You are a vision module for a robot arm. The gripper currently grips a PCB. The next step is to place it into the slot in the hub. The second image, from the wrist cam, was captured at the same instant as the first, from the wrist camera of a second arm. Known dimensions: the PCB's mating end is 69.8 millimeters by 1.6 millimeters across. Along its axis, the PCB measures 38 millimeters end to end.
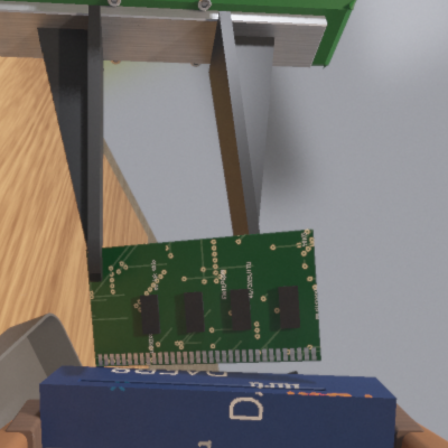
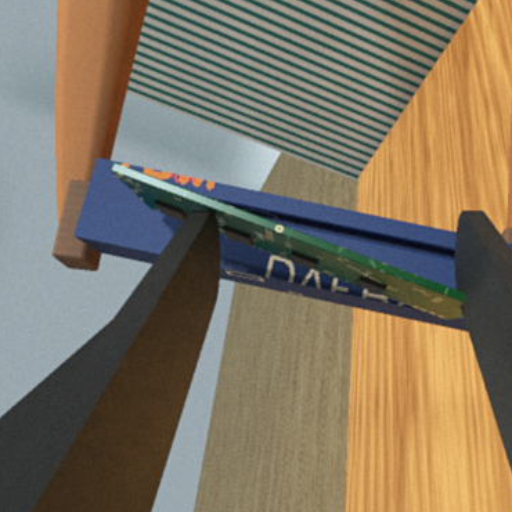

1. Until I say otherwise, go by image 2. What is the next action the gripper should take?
Tilt the PCB's tail end 4° left and 5° up in the image, pivoting on its leading end. Twist it 8° counterclockwise, as seen from its tail end. Shift the PCB 0.0024 m right and 0.0092 m up in the image. Then guide it straight in.

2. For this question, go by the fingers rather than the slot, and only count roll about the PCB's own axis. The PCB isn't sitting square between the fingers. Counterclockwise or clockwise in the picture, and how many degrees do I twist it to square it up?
Counterclockwise, 20°

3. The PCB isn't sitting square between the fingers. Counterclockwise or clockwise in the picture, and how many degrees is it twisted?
Clockwise, 20°
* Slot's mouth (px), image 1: [199, 384]
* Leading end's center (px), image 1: [202, 363]
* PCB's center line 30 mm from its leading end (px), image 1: [195, 265]
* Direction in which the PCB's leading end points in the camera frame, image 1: [0.07, 1.00, 0.05]
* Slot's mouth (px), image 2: [312, 224]
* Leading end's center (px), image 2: [300, 261]
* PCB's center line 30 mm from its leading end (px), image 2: [302, 243]
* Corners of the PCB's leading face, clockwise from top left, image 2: [159, 204], [443, 310], [441, 317], [157, 211]
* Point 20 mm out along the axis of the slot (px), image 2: [308, 201]
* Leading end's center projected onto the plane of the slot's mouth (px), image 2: [301, 264]
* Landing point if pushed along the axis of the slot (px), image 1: [202, 374]

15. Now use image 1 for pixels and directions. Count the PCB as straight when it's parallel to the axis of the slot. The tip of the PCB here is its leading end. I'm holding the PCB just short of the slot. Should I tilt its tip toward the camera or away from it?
Away from the camera.

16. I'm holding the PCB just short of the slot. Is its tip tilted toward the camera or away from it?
Toward the camera.
